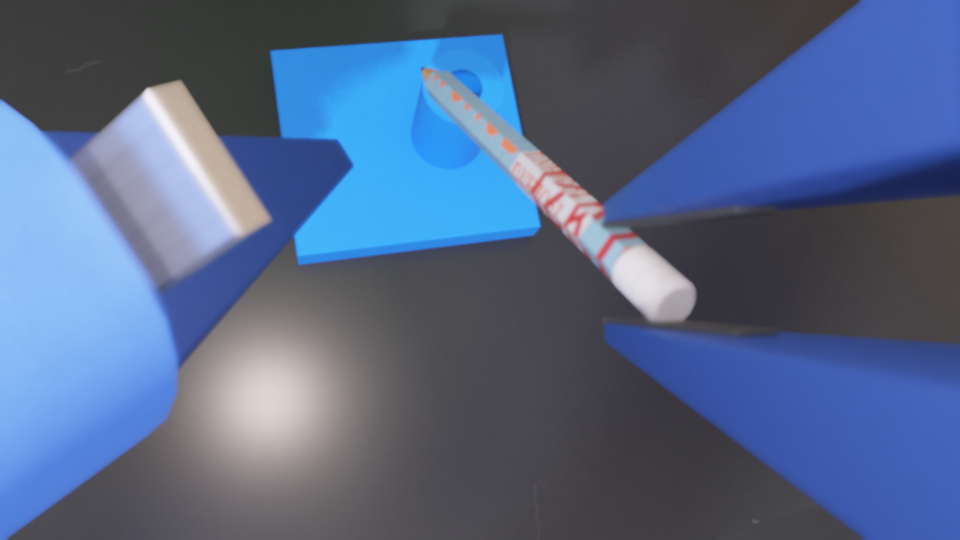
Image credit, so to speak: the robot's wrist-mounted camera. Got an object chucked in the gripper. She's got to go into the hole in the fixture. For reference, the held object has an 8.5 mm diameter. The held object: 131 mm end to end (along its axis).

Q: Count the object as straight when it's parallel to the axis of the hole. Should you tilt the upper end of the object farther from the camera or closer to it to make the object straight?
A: farther
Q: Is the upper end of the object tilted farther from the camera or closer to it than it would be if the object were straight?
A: closer
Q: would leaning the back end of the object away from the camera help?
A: yes
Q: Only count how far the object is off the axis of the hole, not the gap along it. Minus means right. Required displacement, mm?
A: -12.8 mm
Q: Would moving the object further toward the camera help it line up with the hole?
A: No
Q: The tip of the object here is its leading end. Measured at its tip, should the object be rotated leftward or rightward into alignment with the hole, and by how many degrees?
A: Rightward, 22.2°
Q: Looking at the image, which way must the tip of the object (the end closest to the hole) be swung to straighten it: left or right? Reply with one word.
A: right
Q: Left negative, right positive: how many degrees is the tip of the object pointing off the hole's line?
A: -22.2°
